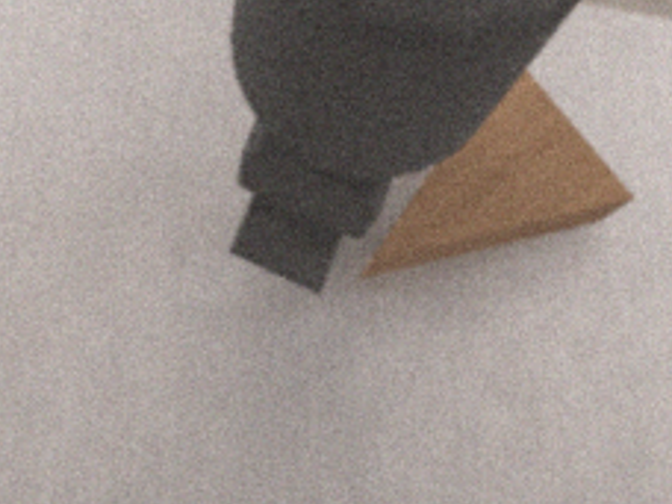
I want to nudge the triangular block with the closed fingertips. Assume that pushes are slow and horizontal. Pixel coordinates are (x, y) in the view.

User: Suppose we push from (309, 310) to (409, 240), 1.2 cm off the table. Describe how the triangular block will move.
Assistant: It slides along with almost no turn.
